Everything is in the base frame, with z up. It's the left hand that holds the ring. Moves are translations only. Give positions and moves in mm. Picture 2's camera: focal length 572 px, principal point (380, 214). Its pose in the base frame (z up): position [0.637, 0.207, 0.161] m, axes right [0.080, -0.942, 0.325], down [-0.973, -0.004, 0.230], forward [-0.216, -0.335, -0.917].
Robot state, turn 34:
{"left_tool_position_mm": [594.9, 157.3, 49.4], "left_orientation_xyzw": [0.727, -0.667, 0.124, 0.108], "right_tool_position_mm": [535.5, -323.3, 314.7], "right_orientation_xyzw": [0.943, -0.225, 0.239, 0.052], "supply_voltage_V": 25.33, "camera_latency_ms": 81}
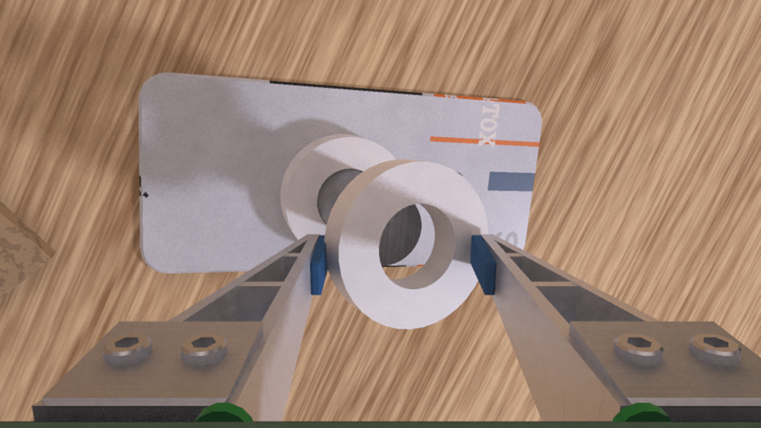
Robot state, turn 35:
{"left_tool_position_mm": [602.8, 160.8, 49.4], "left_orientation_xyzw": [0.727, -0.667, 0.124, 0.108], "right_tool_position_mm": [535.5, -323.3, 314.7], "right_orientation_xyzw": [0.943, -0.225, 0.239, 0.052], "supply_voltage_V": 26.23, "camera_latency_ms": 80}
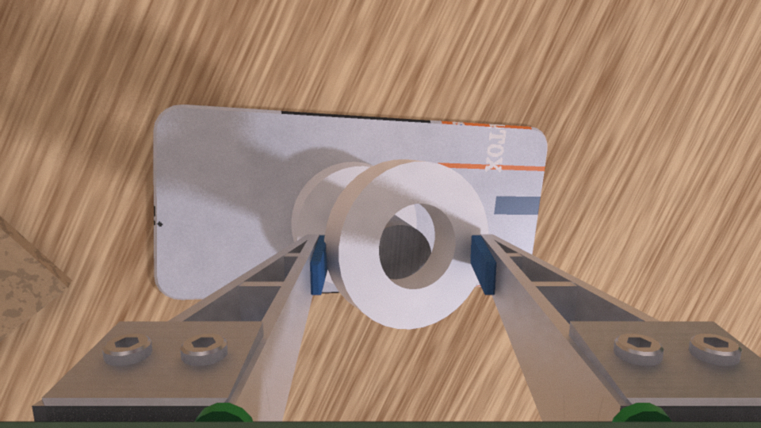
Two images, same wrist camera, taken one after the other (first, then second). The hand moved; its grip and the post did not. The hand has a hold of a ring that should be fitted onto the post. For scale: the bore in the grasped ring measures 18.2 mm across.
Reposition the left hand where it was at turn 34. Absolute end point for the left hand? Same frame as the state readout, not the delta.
[594.9, 157.3, 49.4]

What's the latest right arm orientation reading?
[0.943, -0.225, 0.239, 0.052]
